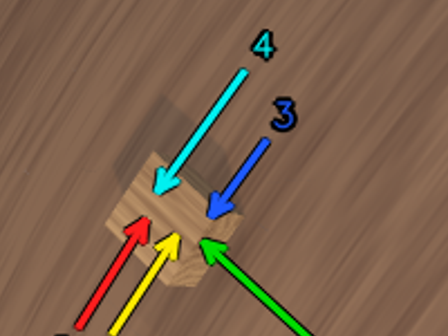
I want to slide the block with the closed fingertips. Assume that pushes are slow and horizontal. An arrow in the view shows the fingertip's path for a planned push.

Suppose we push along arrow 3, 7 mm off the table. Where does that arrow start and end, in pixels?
From [265, 141] to [212, 214]

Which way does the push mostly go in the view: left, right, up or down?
down

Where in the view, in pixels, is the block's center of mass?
[174, 219]

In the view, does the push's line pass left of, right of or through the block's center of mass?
Right of it

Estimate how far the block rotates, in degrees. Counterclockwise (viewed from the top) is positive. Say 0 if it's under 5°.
-27
